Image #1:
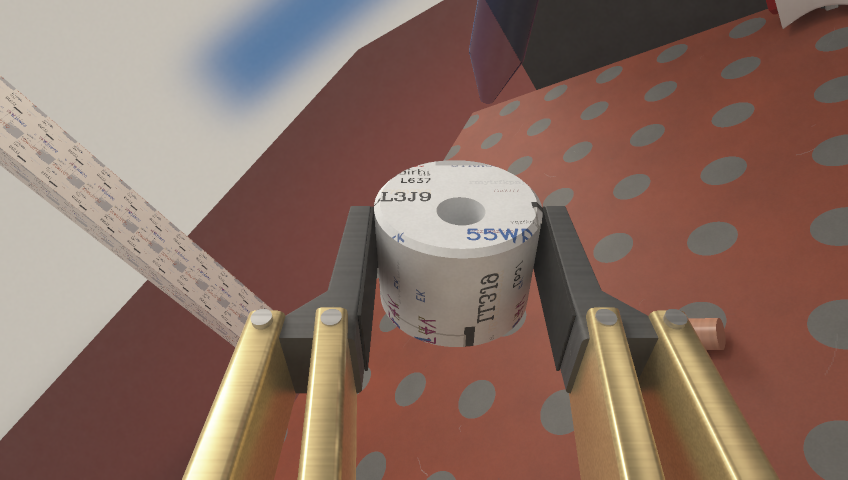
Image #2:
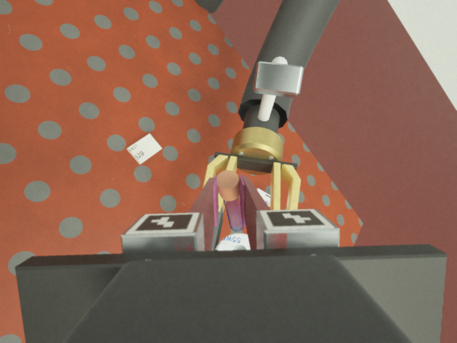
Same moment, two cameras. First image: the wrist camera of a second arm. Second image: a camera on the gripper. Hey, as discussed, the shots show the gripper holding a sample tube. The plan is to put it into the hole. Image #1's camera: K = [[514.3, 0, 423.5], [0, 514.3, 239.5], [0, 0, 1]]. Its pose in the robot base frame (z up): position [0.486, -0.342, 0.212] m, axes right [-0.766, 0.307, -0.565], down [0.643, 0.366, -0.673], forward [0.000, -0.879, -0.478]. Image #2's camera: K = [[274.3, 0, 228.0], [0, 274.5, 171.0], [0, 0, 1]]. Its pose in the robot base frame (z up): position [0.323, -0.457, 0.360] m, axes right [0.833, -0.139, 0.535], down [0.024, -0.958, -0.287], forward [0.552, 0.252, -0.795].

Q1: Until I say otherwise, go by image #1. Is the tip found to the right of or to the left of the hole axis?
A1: right
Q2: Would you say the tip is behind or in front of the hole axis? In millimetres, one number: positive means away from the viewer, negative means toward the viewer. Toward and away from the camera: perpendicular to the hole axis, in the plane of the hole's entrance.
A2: -8.7
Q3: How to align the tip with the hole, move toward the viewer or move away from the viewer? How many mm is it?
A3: 8.7 mm away
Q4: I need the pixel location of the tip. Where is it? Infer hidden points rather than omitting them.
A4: [486, 100]
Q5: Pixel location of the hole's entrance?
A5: [460, 210]
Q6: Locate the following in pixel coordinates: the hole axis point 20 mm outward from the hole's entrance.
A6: [464, 145]
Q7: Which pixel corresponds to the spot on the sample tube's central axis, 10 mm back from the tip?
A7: [496, 55]
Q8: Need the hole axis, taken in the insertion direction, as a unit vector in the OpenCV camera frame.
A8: [0.00, 0.78, 0.62]
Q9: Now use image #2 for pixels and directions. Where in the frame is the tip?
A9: [238, 229]
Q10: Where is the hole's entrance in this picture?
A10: [239, 251]
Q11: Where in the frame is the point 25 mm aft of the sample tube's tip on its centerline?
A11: [235, 216]
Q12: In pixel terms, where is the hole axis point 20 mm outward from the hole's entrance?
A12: [240, 246]
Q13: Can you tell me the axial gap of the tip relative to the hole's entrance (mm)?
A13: 35.6
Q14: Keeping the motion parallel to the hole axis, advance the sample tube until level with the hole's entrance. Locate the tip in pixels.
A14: [237, 241]
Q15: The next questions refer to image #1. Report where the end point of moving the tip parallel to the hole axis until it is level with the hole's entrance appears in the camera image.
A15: [476, 230]
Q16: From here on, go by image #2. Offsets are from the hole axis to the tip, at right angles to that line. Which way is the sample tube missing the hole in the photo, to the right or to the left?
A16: It's missing it to the left.
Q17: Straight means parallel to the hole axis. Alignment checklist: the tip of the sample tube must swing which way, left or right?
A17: left
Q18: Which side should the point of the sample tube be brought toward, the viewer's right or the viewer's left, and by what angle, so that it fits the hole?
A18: The viewer's left, 6°
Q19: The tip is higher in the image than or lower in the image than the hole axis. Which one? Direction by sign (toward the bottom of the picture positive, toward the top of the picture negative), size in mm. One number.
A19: -9.6
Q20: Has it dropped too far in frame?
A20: No
